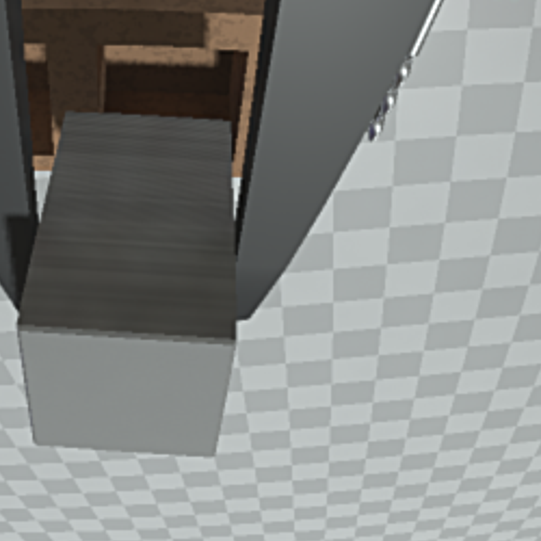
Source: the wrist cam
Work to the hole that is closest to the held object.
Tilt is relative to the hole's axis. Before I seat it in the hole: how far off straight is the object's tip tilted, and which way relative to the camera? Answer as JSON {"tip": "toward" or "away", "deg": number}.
{"tip": "away", "deg": 5}
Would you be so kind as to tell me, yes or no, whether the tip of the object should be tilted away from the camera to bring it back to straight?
No
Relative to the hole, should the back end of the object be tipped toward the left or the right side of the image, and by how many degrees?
Toward the right side, 2 degrees
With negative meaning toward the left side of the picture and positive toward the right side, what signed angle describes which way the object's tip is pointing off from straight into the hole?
+2°
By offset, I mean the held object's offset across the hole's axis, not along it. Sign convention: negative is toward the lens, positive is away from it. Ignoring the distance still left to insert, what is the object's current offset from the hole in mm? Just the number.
1.8
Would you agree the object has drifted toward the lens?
No
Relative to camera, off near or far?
Far
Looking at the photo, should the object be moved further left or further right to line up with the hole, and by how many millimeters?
Further right, 5.8 mm
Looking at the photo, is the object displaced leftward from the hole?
Yes
